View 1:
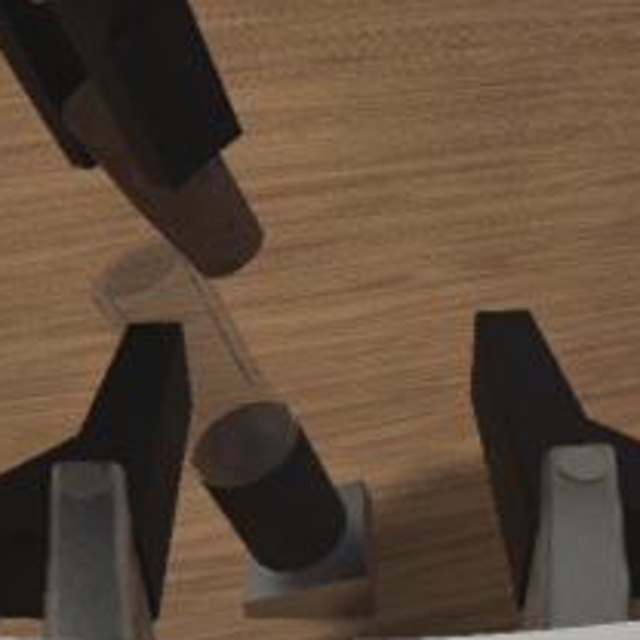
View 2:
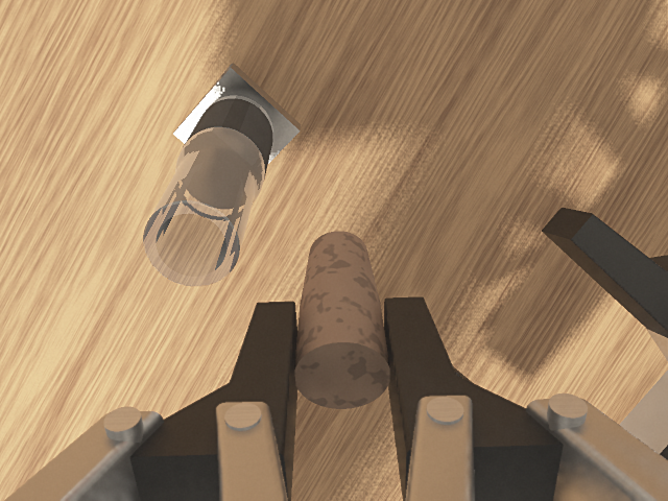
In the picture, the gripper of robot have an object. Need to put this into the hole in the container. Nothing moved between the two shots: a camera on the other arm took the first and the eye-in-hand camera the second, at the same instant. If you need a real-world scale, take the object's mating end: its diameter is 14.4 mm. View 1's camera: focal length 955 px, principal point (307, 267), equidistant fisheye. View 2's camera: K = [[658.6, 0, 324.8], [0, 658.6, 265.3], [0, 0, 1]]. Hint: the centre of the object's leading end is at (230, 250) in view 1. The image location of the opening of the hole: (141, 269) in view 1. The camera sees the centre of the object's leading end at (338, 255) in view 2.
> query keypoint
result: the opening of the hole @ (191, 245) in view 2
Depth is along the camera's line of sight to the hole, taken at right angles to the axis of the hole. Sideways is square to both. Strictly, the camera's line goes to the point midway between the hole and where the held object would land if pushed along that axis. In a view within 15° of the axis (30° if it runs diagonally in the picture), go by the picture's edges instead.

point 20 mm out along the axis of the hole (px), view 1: (89, 179)
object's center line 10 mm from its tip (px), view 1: (195, 203)
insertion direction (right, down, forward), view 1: [0.36, 0.77, 0.53]
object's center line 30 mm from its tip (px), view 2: (342, 365)
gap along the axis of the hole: 10.2 mm
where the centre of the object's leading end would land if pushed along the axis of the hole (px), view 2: (337, 232)
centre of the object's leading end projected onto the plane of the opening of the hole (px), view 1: (256, 301)

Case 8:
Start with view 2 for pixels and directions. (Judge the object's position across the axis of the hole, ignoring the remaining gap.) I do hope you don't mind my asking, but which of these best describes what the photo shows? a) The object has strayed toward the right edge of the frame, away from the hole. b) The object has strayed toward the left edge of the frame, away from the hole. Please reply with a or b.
a

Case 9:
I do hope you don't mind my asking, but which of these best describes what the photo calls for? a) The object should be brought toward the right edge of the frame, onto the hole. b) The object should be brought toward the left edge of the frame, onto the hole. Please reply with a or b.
b

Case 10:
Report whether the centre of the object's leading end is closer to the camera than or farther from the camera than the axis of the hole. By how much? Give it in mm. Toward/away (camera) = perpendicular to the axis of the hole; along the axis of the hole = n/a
closer, 9.6 mm

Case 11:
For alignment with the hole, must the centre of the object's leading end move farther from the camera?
yes

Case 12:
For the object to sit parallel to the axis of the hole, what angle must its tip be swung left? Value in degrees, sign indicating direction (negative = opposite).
-2.1

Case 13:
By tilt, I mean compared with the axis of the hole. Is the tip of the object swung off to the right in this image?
No.

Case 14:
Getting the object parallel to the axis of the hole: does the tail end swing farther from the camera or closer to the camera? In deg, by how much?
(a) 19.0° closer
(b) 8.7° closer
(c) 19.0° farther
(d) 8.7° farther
b

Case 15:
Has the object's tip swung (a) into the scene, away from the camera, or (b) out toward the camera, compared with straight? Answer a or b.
b
